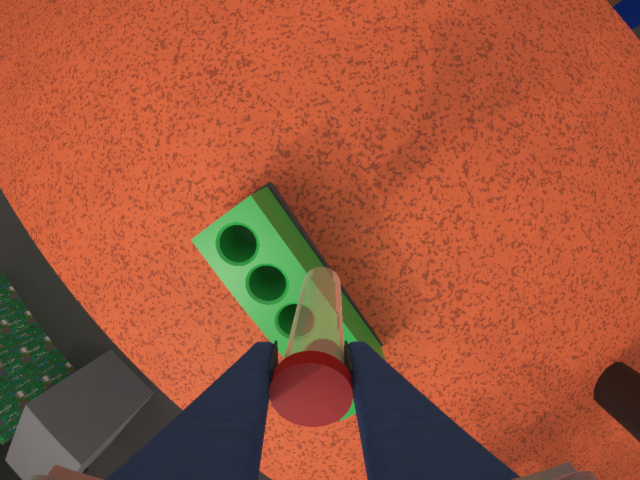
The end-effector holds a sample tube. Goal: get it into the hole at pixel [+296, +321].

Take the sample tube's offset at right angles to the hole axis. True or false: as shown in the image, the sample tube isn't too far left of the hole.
True

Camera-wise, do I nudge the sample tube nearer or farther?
farther

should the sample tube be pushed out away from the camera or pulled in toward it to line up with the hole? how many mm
pushed out away from the camera, 28.9 mm

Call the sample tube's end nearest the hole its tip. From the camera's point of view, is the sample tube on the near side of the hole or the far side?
The near side.

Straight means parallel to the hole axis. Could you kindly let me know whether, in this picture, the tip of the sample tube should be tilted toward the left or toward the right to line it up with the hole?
The tip should be tilted toward the left.

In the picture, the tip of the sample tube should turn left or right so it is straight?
left
